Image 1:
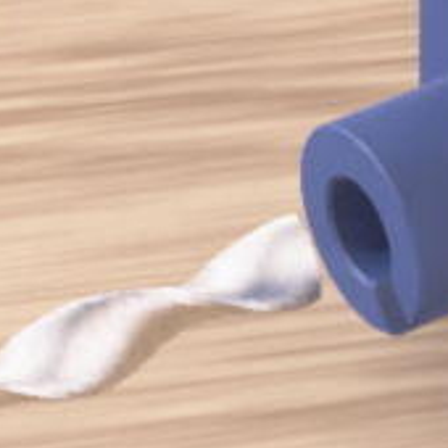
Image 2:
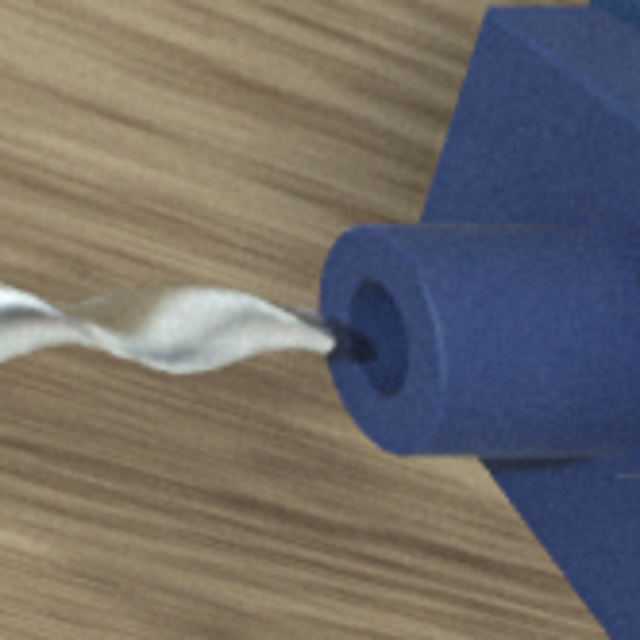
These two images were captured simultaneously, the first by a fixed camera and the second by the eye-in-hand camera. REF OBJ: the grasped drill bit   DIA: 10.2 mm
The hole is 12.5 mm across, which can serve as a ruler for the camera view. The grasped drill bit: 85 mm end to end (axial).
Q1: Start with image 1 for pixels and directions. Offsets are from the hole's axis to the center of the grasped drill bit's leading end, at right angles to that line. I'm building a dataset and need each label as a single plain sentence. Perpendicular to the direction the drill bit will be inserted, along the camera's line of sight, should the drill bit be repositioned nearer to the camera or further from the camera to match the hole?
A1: It should be repositioned nearer to the camera.
